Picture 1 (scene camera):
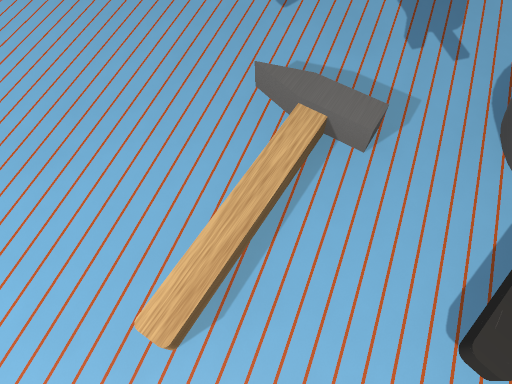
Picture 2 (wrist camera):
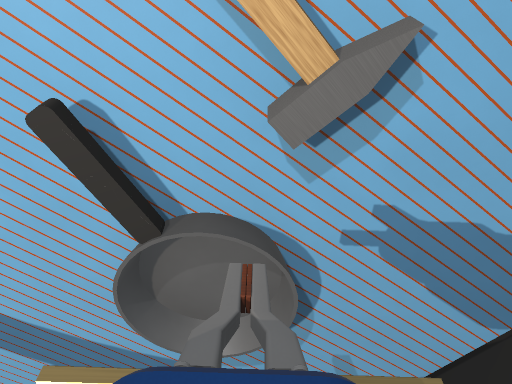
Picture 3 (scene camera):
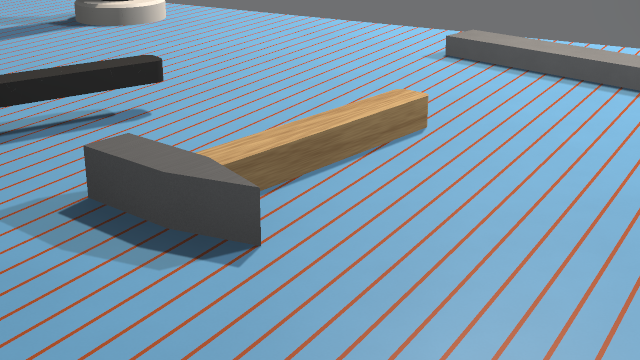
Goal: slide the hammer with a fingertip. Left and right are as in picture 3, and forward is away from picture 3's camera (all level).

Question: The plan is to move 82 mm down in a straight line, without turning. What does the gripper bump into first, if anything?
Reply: Nothing
